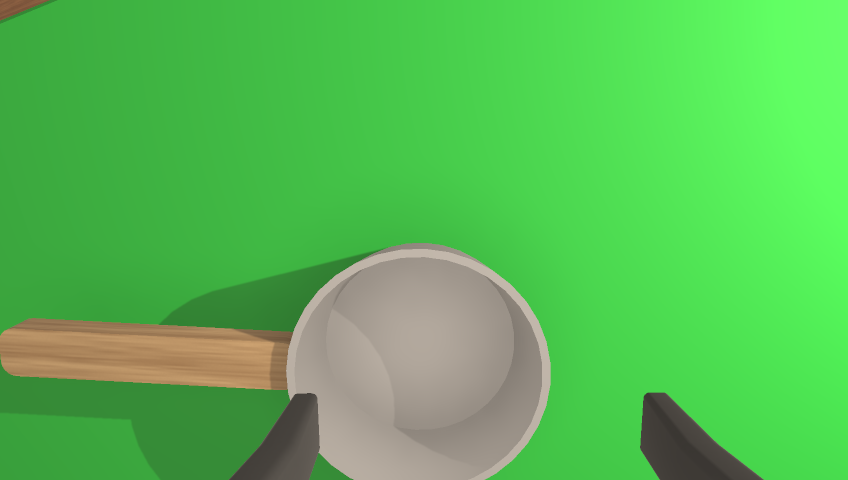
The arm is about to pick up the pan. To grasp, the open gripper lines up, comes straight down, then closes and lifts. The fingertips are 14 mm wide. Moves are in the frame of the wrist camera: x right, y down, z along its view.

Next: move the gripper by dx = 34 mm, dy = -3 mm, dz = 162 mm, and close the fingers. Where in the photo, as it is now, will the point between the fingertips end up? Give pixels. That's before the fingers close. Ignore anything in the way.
(520, 317)

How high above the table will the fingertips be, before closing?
8 mm

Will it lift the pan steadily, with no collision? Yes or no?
No

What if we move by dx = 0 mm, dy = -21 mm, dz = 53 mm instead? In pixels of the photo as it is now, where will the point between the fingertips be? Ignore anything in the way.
(463, 303)

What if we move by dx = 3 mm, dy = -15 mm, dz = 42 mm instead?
(478, 326)
